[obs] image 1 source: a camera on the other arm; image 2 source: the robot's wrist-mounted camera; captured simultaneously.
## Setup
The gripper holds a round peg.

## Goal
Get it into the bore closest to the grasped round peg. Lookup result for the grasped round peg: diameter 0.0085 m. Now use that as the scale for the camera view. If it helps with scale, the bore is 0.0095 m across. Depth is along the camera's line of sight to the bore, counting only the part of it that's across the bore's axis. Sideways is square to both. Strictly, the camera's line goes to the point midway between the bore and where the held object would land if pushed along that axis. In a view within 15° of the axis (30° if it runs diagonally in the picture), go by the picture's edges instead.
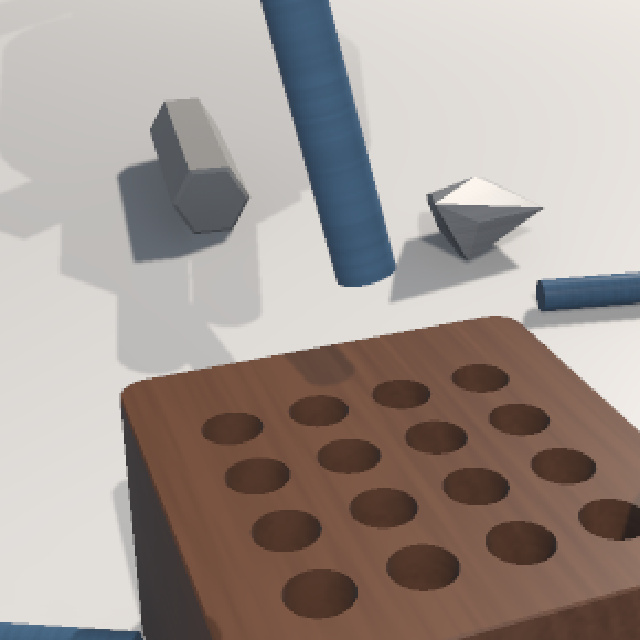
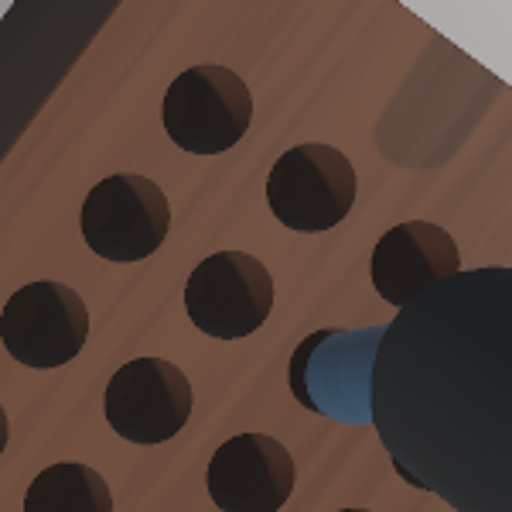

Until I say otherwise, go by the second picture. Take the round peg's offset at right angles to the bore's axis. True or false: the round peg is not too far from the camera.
False

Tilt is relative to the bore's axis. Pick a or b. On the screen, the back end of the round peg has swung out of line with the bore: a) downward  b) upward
b

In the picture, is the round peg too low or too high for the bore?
It's too low in the picture.

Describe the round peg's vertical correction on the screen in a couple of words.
Move it up

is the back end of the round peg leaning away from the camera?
no

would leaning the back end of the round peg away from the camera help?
yes

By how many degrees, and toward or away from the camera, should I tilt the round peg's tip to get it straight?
9 degrees, toward the camera.
